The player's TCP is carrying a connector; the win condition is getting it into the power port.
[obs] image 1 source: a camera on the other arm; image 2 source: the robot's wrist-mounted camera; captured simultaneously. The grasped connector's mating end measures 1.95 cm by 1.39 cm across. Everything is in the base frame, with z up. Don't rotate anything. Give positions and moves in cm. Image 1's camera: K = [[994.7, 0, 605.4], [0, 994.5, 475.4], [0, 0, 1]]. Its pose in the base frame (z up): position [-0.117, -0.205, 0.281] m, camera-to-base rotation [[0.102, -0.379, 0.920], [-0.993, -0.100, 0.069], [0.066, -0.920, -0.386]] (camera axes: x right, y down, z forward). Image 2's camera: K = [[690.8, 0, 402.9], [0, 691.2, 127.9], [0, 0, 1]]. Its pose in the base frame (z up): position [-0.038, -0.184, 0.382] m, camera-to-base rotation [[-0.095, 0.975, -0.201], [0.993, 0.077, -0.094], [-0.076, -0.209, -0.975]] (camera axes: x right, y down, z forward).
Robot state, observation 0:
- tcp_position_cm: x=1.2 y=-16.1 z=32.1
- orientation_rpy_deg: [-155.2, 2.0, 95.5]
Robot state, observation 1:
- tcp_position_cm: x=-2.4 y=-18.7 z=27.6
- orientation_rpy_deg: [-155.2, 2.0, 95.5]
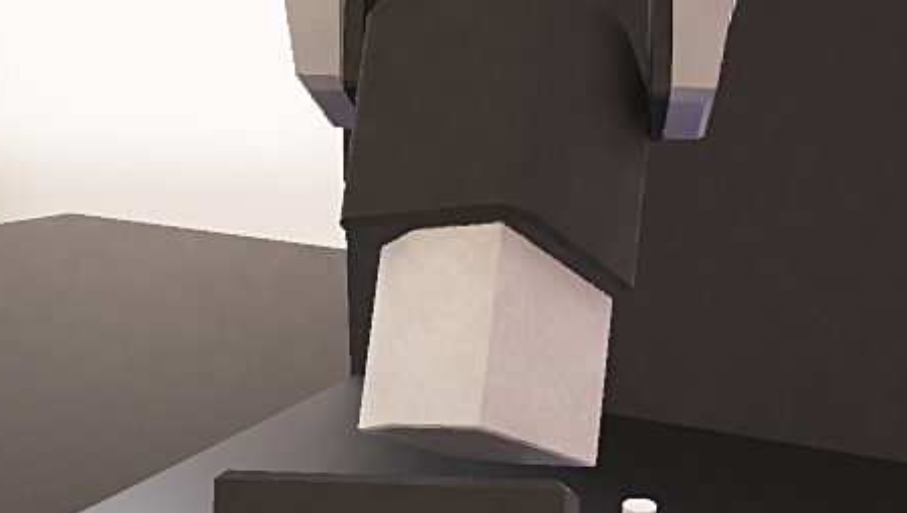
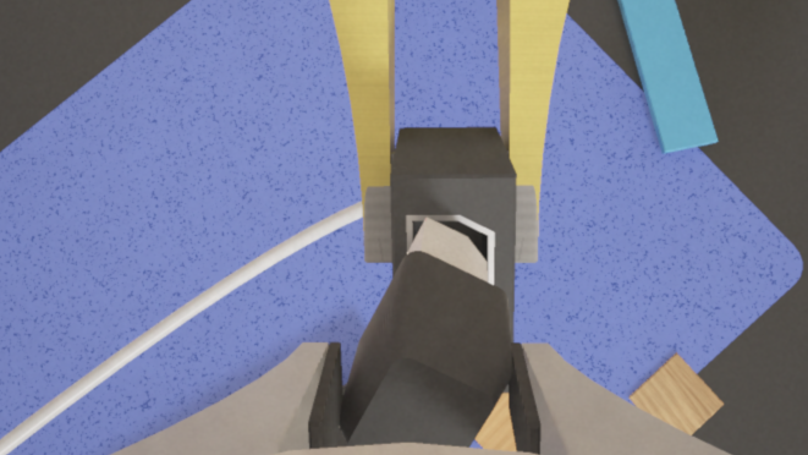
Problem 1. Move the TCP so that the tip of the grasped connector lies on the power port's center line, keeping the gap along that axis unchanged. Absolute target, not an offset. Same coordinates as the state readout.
x=-2.4 y=-18.4 z=27.6
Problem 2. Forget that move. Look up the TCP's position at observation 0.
x=1.2 y=-16.1 z=32.1
